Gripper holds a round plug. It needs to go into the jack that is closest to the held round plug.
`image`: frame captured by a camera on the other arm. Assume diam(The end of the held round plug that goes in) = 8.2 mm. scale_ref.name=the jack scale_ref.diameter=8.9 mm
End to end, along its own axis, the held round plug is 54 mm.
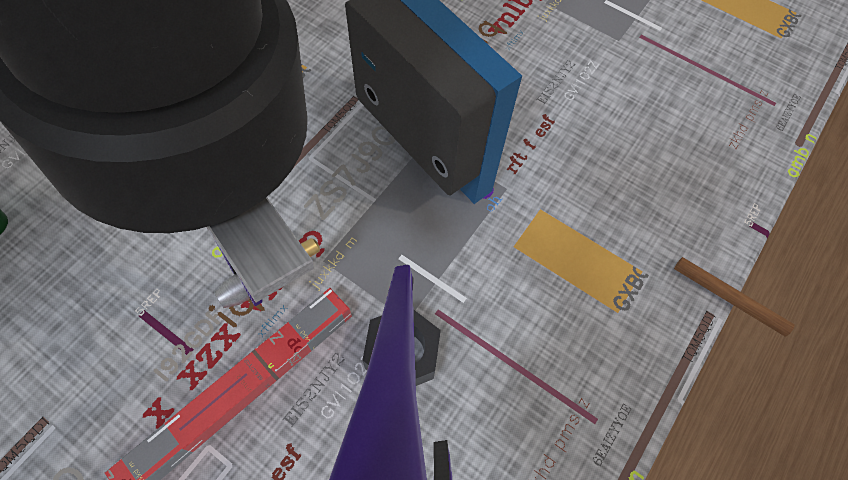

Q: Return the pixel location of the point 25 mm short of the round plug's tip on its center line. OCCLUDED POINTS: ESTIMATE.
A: [273, 269]
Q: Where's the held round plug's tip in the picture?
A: [316, 243]
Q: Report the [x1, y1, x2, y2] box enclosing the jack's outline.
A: [434, 159, 445, 173]
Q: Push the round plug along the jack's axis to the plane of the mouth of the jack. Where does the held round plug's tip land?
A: [438, 161]
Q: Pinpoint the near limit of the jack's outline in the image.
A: [442, 164]
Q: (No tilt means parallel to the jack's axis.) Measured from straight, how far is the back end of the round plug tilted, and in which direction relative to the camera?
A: 4°, toward the camera
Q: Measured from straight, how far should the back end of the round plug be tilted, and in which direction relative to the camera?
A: 4°, away from the camera
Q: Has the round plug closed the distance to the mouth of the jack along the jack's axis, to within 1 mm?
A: no
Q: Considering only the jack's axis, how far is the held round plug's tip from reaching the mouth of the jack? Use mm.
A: 79.9 mm
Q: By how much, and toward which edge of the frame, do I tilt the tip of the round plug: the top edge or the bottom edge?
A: 4° toward the top edge
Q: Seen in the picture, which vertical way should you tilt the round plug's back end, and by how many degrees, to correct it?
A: Down, 4°
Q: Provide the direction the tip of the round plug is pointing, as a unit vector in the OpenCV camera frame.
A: [0.80, -0.49, 0.35]
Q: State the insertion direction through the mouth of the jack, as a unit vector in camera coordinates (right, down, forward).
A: [0.78, -0.56, 0.28]
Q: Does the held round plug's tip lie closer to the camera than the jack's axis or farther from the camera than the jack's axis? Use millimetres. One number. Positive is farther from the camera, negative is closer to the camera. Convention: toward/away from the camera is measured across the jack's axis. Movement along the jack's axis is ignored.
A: -2.6
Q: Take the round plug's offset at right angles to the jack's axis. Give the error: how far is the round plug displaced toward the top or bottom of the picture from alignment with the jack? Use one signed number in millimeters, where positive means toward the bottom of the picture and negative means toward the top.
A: -3.0 mm
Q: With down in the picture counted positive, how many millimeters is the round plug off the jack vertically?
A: -3.0 mm
